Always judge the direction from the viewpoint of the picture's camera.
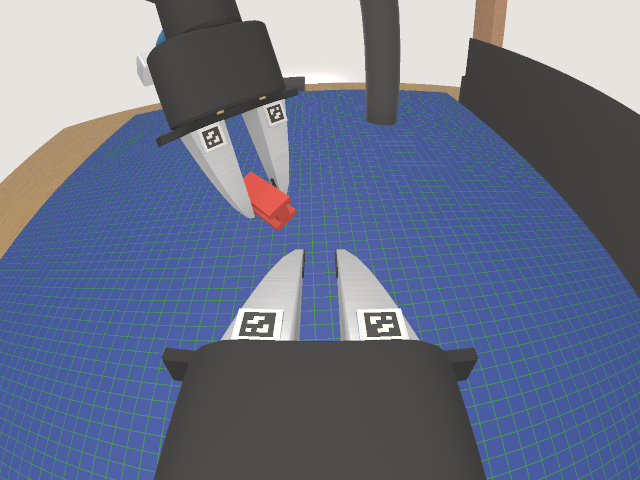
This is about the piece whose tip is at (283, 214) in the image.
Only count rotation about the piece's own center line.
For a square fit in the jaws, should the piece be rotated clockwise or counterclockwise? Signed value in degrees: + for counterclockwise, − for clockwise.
-19
